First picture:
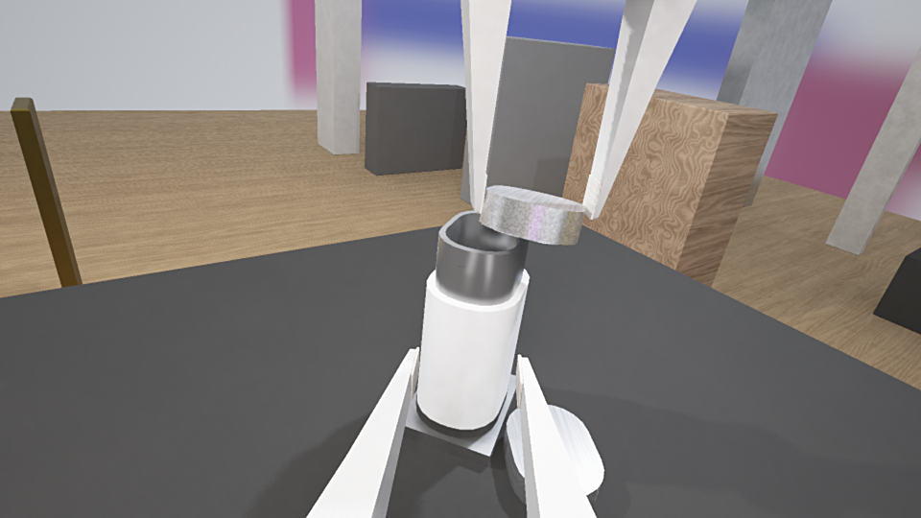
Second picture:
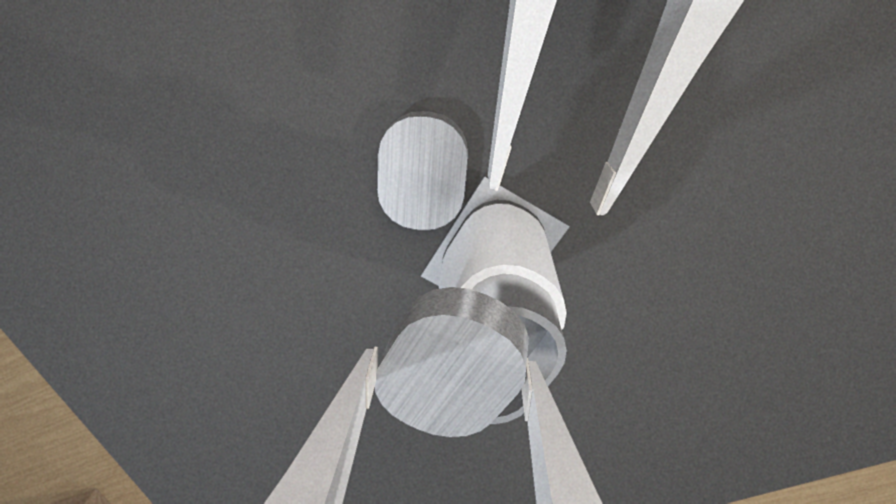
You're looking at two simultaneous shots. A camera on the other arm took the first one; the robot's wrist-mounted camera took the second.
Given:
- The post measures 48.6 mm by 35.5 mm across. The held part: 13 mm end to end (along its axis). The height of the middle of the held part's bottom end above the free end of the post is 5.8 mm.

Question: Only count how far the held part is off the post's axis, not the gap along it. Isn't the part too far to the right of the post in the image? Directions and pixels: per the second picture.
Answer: No
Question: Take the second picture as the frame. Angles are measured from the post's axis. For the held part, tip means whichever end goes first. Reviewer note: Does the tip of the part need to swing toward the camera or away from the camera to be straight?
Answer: The tip needs to swing 10° away from the camera.
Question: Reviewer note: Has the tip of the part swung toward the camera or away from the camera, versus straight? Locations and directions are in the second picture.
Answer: The tip has swung 10° toward the camera.
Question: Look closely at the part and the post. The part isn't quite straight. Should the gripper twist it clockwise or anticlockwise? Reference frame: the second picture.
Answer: clockwise
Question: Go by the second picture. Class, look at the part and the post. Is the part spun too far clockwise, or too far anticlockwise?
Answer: anticlockwise
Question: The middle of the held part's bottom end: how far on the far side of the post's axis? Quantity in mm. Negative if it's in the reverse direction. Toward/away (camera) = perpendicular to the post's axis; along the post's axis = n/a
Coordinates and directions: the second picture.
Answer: -11
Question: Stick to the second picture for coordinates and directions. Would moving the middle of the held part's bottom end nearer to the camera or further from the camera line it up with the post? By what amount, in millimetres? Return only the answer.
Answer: 11 mm further
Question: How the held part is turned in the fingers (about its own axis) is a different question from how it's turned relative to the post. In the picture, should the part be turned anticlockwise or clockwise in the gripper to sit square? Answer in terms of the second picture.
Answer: anticlockwise
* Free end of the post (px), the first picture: (486, 230)
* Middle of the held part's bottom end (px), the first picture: (529, 228)
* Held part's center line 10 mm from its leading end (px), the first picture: (535, 205)
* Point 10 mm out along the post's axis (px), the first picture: (489, 208)
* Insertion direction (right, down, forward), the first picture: [-0.11, 0.89, 0.44]
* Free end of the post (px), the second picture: (499, 368)
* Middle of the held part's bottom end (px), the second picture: (454, 350)
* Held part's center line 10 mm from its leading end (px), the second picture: (448, 373)
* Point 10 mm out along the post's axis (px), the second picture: (500, 386)
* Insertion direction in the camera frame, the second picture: [0.06, -0.41, 0.91]
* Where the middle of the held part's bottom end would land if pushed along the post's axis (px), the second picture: (454, 340)
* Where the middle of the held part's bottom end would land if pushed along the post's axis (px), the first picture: (527, 241)
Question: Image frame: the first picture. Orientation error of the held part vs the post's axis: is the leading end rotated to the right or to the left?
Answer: Left
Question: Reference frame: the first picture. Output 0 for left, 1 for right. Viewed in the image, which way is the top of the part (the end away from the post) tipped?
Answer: 1
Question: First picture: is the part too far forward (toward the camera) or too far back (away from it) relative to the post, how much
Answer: too far forward, 5 mm
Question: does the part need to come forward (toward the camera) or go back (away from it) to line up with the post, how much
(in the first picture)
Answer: back, 5 mm
